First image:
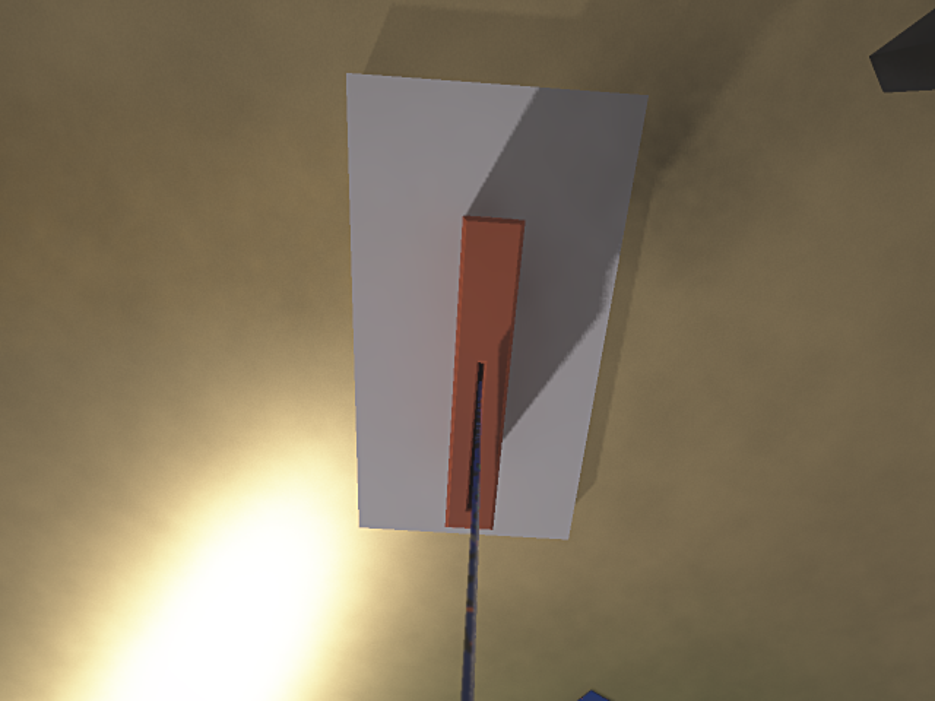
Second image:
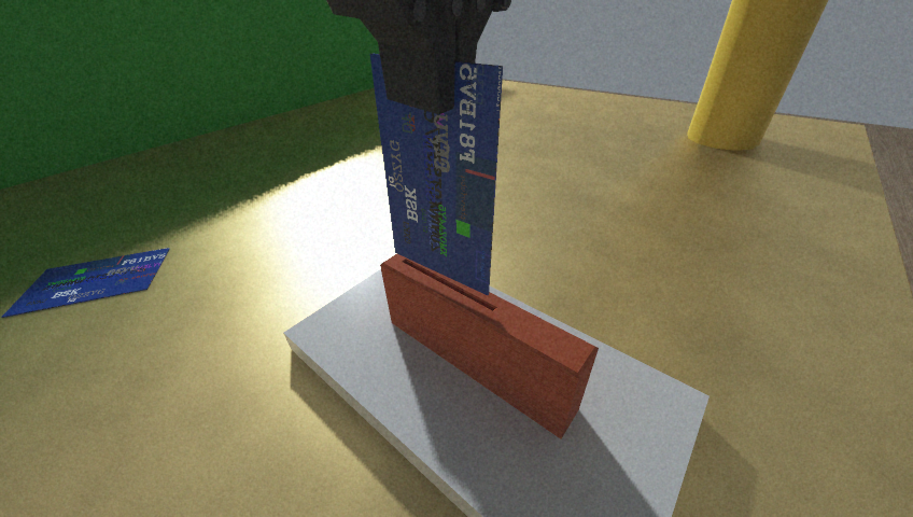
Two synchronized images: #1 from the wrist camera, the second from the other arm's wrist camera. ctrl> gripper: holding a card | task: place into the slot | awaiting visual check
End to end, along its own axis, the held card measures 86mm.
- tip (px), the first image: (479, 459)
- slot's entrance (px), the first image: (475, 441)
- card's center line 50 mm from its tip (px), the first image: (473, 608)
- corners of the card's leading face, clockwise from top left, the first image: (478, 385), (481, 385), (479, 525), (476, 525)
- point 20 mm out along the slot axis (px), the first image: (476, 480)
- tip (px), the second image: (438, 272)
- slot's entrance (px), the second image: (445, 282)
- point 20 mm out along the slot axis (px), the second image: (443, 247)
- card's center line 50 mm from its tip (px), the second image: (433, 167)
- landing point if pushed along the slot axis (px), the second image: (439, 281)
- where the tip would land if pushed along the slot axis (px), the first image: (478, 449)

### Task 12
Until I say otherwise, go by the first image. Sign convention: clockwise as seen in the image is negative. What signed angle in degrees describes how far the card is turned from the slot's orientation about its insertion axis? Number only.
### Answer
3

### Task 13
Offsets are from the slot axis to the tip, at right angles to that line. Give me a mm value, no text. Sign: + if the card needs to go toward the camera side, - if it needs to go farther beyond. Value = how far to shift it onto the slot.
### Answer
3.1

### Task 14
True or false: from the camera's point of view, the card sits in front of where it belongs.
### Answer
False

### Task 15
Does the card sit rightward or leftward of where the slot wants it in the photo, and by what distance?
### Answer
Rightward, 1.0 mm

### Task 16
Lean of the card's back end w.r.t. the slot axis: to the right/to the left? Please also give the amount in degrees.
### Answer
left, 2°

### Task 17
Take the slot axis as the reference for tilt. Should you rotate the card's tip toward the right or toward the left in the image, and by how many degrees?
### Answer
Toward the left, 2°
